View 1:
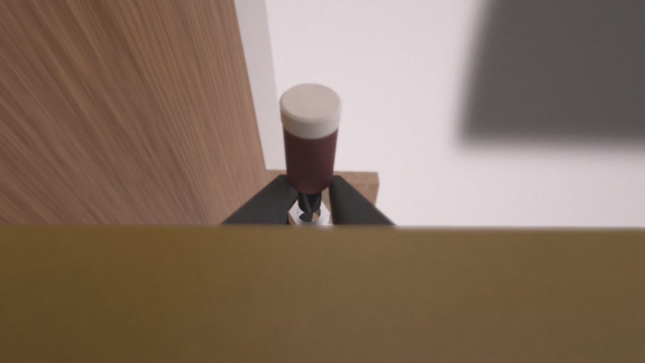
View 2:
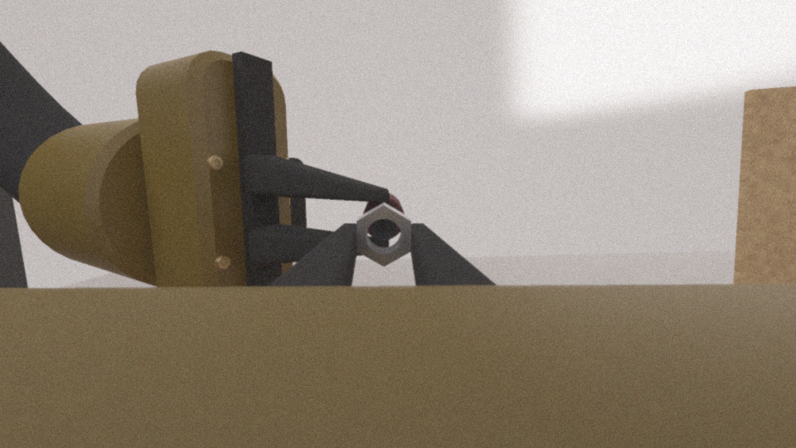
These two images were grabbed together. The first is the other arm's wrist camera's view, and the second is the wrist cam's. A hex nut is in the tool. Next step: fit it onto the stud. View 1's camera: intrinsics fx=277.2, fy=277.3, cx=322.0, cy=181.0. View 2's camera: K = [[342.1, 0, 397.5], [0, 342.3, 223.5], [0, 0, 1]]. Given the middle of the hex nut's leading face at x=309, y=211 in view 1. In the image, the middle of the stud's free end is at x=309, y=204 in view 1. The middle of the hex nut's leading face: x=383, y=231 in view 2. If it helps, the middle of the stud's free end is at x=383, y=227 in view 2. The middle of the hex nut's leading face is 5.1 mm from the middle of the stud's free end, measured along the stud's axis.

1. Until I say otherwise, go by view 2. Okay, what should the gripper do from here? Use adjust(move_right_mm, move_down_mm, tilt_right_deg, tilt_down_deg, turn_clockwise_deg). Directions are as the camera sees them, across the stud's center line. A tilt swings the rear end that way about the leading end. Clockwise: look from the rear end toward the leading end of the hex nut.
adjust(-0.1, -0.2, 0, 0, 0)
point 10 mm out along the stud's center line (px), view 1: x=309, y=219
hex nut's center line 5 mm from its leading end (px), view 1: x=308, y=218
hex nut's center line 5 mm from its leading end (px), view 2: x=383, y=235
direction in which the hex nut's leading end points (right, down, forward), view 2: [-0.04, -0.16, 0.99]
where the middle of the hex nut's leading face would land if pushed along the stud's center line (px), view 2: x=384, y=227
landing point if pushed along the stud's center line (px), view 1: x=309, y=203
